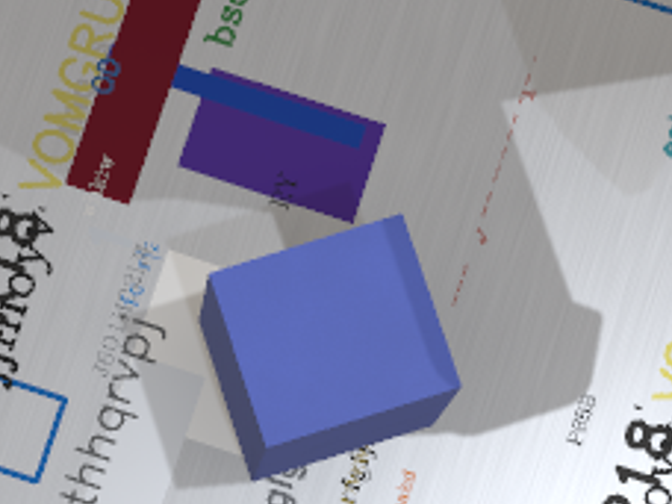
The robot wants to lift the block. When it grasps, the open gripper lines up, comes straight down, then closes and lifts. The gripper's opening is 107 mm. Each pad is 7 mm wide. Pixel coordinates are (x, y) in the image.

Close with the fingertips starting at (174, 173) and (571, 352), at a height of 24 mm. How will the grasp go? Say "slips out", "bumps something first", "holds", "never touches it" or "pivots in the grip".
slips out
